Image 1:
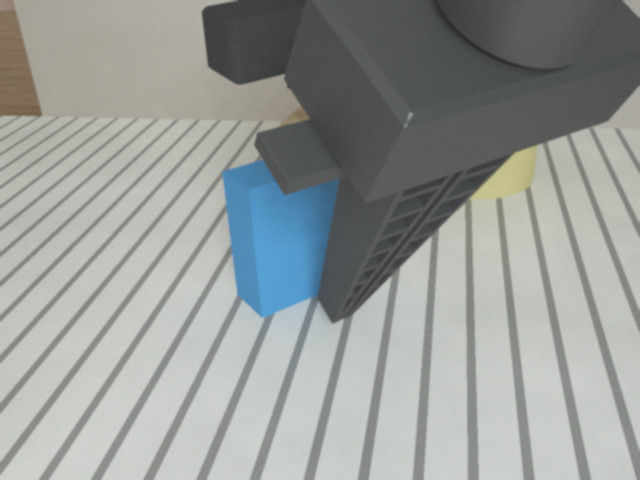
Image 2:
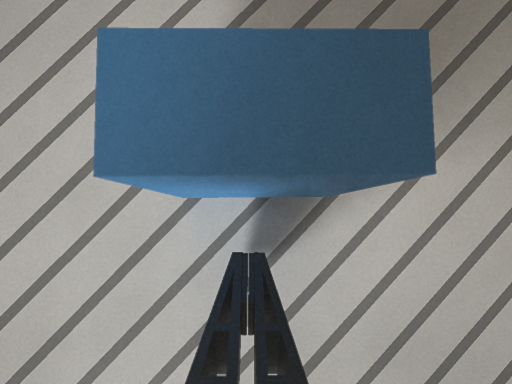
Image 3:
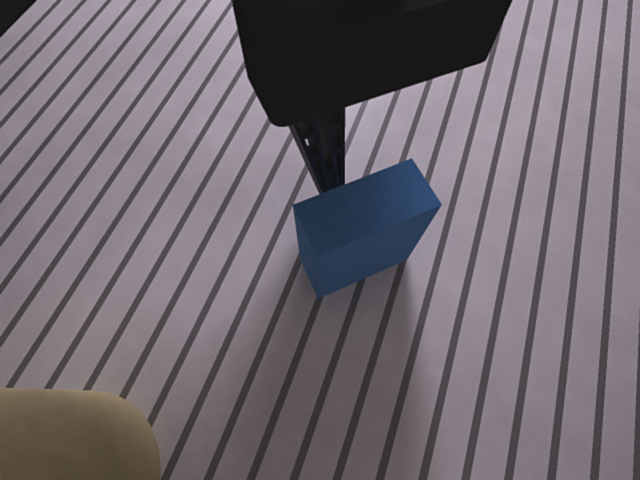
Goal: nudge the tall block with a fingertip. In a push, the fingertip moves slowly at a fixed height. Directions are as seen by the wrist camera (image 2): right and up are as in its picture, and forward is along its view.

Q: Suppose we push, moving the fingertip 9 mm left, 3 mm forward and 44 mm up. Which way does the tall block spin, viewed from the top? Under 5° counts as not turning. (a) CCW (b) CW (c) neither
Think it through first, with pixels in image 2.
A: The push goes from (248, 268) to (223, 141).
In image 2, it goes mostly up.
The center of mass is at (259, 145). Projected to the push's height, it's at (256, 160).
The push's line passes left of the center of mass.
Pushing up, left of the center of mass, turns it clockwise.
Answer: b
